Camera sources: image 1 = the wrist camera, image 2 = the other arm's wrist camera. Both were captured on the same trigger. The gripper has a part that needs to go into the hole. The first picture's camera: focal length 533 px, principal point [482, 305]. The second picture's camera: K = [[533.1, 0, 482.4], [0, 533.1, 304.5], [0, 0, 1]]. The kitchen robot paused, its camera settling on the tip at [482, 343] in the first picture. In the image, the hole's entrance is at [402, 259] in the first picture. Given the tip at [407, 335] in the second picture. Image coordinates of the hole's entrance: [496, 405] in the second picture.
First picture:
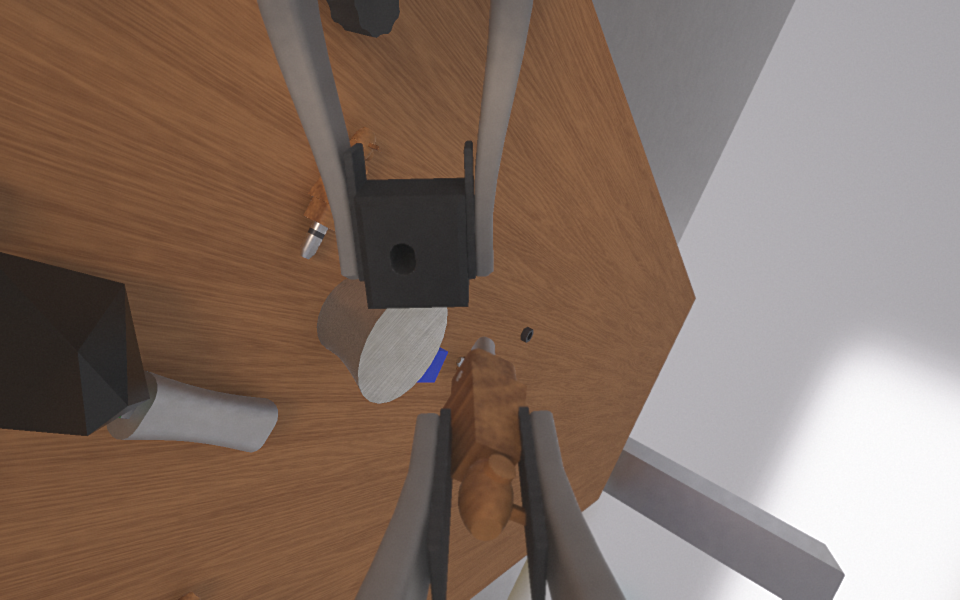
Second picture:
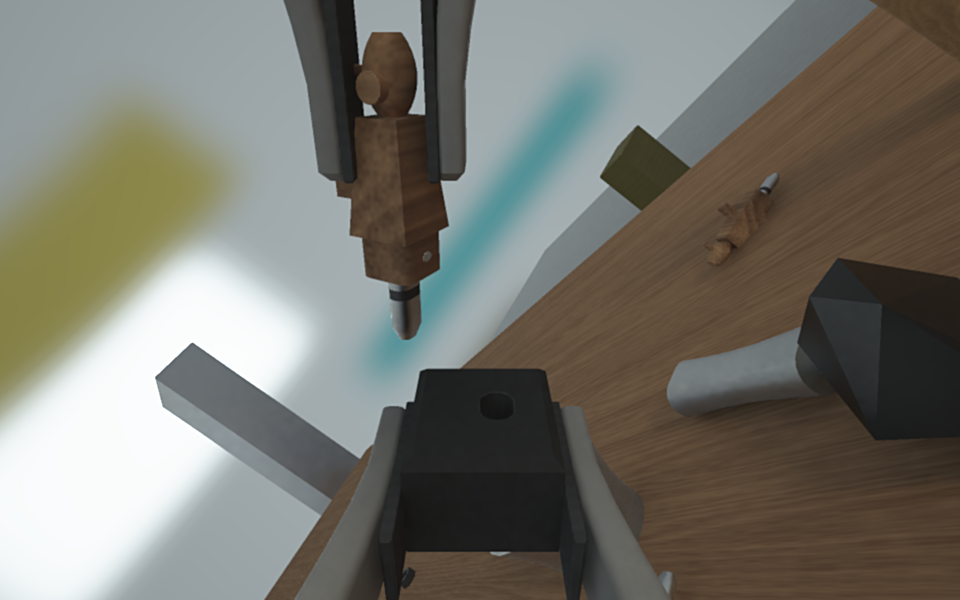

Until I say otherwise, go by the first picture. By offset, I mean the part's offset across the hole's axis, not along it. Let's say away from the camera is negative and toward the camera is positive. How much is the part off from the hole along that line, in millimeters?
-22 mm
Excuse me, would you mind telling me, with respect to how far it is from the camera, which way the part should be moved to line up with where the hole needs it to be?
Nearer the camera
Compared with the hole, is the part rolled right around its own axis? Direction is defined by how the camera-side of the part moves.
yes
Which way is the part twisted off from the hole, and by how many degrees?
Clockwise, 29°
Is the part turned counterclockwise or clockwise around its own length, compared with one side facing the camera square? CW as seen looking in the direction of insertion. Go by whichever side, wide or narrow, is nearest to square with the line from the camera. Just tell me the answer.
clockwise
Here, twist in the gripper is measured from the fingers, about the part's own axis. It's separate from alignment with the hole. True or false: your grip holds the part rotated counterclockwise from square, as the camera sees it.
False
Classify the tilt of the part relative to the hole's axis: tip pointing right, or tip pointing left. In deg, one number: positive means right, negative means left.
0
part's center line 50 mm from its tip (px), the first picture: [485, 470]
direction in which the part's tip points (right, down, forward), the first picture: [-0.01, -0.44, 0.90]
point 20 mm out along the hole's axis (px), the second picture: [498, 314]
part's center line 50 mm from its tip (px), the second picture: [392, 114]
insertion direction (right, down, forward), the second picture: [0.00, 0.90, 0.43]
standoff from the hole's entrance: 2 mm
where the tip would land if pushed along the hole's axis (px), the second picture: [408, 341]
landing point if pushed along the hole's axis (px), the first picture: [482, 340]
